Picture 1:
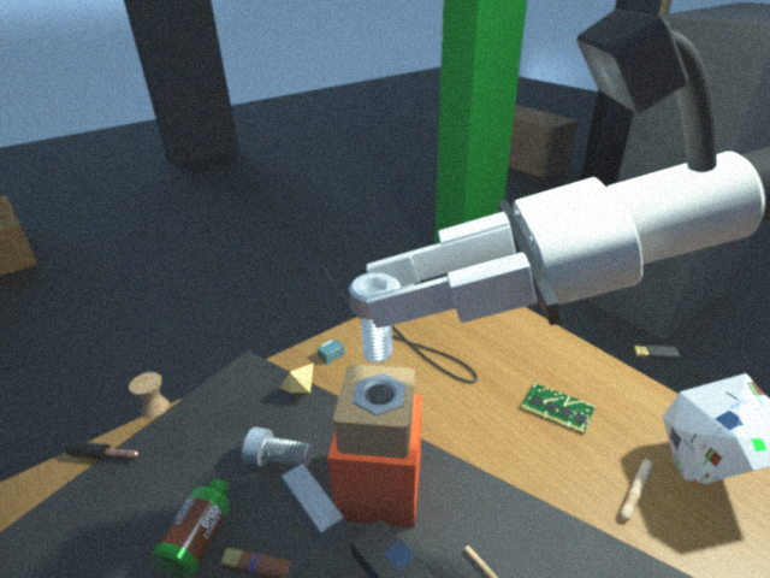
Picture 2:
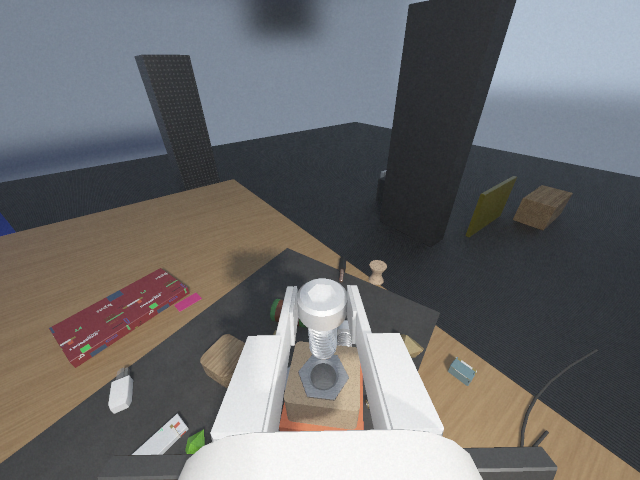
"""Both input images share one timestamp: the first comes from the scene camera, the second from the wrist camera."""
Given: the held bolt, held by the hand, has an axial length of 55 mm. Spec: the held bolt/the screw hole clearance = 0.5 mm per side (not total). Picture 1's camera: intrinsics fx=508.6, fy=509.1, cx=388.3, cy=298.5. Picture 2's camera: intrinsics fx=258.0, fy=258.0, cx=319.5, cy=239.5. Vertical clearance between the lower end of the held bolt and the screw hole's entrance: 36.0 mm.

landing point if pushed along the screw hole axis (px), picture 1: (379, 392)
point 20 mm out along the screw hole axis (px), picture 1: (378, 371)
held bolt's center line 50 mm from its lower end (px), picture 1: (374, 291)
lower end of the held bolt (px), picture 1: (377, 353)
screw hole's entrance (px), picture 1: (379, 392)
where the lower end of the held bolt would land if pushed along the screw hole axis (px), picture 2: (323, 373)

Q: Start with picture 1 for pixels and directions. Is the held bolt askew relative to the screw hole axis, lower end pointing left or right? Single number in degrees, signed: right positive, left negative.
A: 0

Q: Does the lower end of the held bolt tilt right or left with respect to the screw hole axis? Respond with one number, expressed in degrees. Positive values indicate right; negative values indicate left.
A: 0

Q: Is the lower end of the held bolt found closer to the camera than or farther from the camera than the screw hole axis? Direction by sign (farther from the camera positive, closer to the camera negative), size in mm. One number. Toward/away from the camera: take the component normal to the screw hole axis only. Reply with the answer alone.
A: 0
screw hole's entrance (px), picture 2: (323, 374)
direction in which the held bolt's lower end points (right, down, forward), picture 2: [0.02, 0.83, 0.56]
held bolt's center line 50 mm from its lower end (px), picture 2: (322, 299)
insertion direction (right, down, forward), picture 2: [0.01, 0.83, 0.56]
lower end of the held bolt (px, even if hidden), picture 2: (323, 347)
